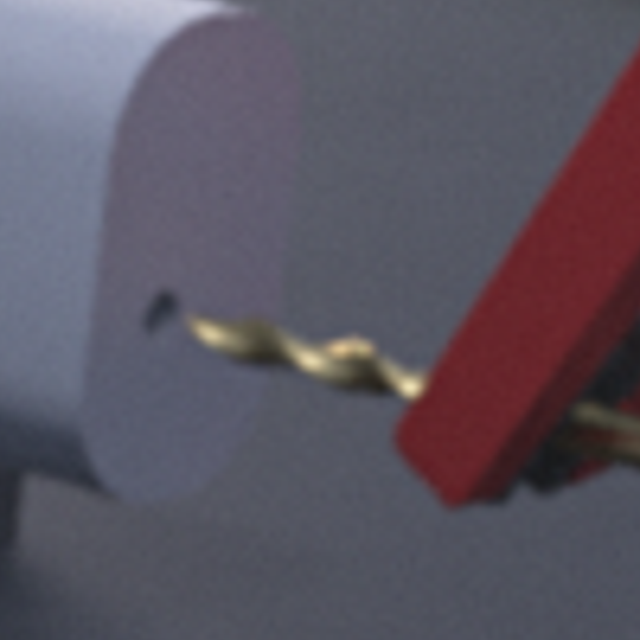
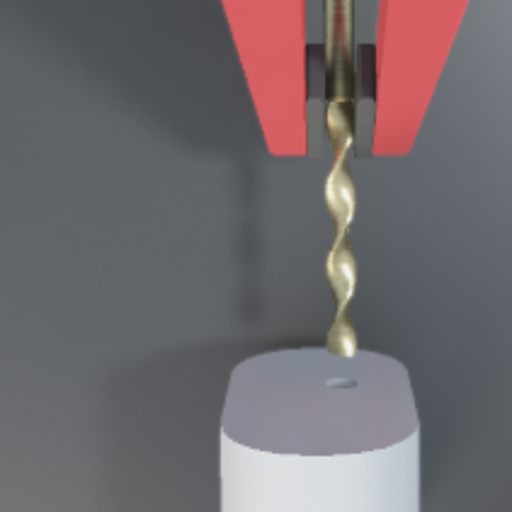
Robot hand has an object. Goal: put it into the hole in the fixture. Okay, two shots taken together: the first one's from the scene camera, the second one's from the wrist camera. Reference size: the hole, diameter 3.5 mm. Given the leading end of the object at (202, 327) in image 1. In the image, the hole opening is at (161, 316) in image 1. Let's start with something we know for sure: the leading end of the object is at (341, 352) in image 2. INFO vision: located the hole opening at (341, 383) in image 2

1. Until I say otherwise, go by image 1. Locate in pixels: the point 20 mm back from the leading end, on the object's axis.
(448, 393)
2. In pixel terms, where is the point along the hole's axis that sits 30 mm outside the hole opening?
(533, 416)
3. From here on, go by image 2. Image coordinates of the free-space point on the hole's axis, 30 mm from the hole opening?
(339, 107)
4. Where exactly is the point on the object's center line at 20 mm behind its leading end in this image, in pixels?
(340, 169)
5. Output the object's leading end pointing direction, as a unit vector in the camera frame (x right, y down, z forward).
[0.01, 0.99, 0.12]
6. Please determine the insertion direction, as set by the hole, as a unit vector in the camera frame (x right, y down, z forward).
[0.01, 0.99, 0.12]
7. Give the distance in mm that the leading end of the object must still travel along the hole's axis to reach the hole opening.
3.4 mm
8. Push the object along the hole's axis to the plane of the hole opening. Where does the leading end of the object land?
(341, 383)
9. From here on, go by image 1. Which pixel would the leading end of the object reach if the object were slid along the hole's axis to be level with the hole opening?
(161, 316)
